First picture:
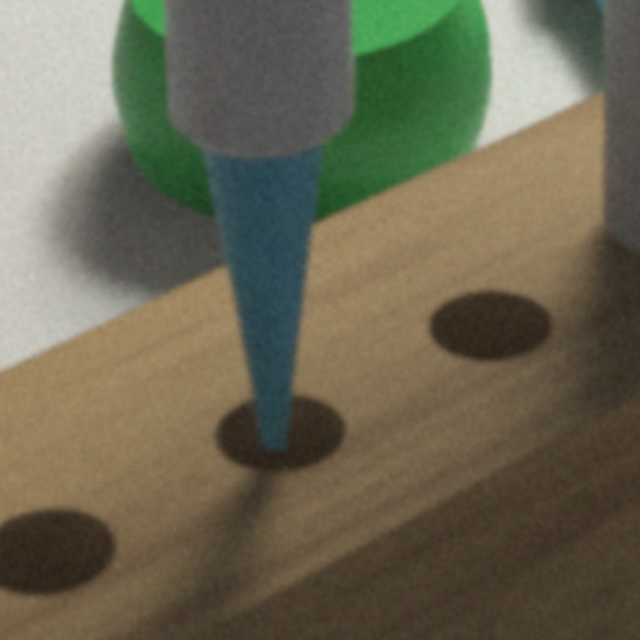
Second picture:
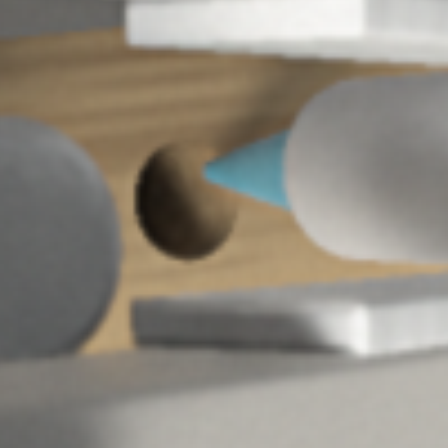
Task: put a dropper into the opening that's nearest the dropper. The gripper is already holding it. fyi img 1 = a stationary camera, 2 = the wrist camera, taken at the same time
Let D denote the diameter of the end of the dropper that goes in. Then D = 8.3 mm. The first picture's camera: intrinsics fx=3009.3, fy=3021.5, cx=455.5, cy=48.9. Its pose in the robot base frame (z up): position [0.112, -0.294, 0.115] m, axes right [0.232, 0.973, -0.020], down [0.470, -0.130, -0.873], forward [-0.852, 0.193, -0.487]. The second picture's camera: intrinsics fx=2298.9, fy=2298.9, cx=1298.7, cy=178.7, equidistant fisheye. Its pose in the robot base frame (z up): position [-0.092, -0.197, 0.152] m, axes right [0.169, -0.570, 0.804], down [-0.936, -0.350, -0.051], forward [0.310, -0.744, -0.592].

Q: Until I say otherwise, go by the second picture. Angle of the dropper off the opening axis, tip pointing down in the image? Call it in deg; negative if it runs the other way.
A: -3
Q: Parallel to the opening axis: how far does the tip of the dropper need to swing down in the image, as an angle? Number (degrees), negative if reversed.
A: +3
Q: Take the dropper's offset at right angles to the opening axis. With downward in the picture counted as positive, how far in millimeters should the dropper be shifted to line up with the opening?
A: +2.0 mm
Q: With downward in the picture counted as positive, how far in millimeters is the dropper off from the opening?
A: -2.0 mm
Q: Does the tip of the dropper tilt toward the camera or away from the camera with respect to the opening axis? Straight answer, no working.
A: away
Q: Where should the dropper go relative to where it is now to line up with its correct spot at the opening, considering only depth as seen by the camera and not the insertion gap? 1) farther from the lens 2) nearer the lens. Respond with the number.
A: 2
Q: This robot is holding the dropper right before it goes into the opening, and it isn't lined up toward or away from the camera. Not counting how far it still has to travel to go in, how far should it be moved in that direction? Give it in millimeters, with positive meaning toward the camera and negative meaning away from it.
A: +2.0 mm
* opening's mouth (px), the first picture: [280, 432]
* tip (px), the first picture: [274, 443]
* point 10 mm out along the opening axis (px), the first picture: [273, 313]
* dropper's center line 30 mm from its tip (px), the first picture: [259, 48]
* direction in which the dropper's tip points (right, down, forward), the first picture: [0.01, 0.90, 0.43]
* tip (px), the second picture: [212, 170]
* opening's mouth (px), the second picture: [186, 200]
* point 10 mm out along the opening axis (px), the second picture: [245, 194]
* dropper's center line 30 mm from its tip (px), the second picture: [392, 168]
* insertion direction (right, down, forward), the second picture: [-0.80, 0.05, 0.59]
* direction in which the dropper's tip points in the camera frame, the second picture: [-0.77, 0.00, 0.63]
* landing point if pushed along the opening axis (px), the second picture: [206, 171]
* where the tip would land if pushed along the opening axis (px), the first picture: [275, 456]
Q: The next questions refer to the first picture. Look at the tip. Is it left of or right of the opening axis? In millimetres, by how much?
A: left, 0.5 mm
